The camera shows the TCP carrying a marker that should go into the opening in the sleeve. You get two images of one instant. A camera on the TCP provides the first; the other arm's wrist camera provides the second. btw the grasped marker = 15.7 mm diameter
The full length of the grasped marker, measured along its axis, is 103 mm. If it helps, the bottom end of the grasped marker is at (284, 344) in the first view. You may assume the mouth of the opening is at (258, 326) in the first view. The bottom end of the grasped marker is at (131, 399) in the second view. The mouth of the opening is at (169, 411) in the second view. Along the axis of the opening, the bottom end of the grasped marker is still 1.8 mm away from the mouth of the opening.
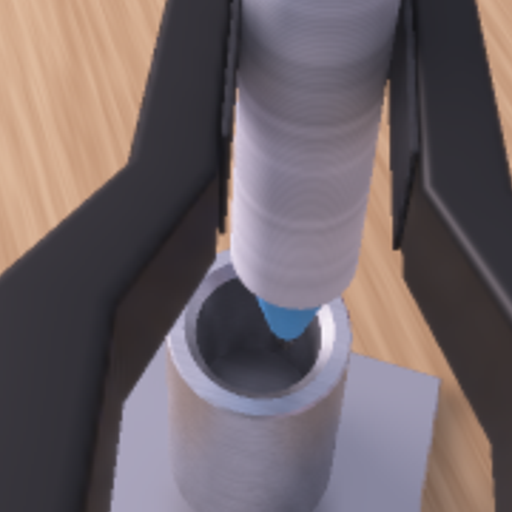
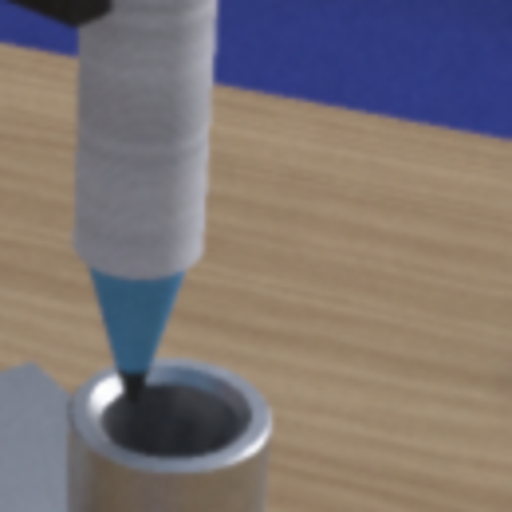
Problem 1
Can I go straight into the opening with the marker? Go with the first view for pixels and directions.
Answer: Not yet. Shift the marker 3.7 mm to the left and 3.1 mm away from the viewer. Then slide it straight in.
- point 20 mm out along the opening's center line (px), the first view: (264, 246)
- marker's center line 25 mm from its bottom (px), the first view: (295, 241)
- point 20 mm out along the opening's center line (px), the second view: (175, 277)
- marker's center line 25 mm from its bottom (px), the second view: (138, 231)
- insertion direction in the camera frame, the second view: [0.03, 0.85, 0.53]
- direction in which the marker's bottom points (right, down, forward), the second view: [0.03, 0.85, 0.53]
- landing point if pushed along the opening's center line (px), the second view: (131, 411)
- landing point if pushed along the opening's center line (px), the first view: (284, 351)
